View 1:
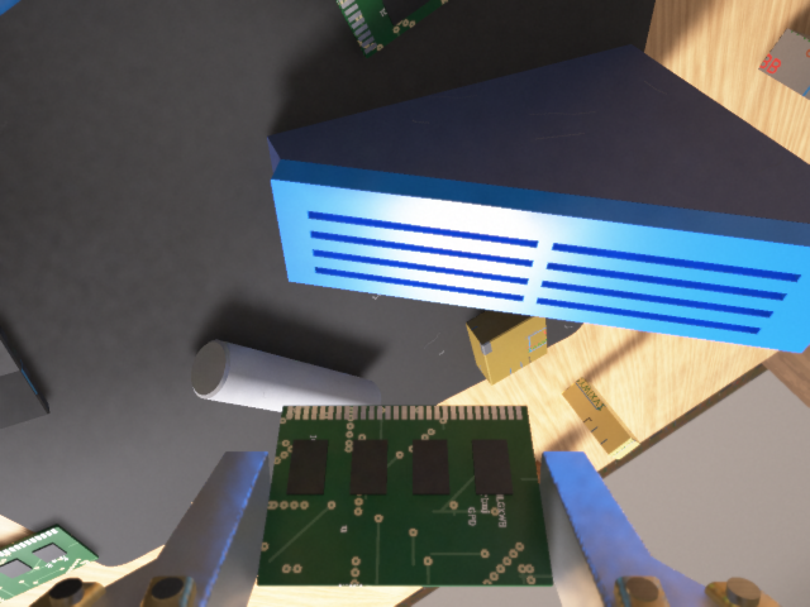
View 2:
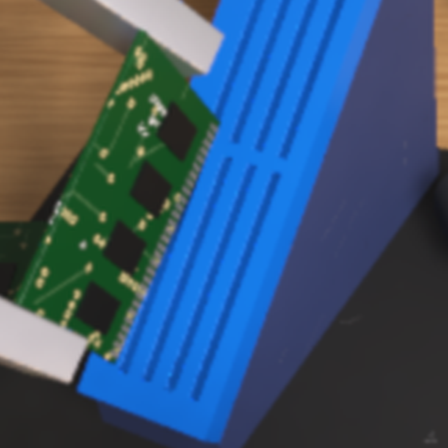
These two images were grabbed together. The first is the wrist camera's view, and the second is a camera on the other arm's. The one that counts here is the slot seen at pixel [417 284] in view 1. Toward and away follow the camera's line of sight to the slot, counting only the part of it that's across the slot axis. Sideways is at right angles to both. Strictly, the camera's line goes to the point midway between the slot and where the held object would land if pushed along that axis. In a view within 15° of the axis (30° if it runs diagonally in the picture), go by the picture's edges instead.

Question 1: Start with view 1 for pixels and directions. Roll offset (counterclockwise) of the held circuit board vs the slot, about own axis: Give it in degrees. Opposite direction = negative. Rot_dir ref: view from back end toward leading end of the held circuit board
1
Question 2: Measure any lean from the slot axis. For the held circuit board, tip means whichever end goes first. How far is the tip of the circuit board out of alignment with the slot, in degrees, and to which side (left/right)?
9 degrees, left
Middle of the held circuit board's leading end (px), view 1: [404, 406]
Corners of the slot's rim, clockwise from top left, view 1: [315, 267], [523, 295], [521, 301], [316, 272]
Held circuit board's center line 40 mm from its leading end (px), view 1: [404, 576]
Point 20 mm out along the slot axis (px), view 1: [406, 338]
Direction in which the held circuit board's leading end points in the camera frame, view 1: [0.00, -0.76, 0.65]
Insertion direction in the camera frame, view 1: [0.16, -0.75, 0.64]
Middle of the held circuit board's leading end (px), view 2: [166, 241]
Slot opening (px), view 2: [235, 285]
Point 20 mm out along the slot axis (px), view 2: [200, 270]
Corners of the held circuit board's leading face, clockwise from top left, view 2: [214, 125], [220, 127], [117, 360], [111, 358]
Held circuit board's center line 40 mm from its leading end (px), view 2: [84, 167]
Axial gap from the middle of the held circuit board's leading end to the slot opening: 40.6 mm
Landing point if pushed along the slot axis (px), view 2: [241, 275]
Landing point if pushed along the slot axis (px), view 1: [427, 286]
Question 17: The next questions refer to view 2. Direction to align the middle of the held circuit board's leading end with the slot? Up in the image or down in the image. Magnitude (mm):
Down, 3.0 mm
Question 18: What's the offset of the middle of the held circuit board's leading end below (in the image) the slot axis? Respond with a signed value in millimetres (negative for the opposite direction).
-3.0
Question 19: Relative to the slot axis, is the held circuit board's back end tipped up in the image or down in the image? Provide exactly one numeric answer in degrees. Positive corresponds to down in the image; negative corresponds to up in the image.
-9
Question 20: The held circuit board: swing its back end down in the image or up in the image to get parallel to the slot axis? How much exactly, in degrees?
Down, 9°
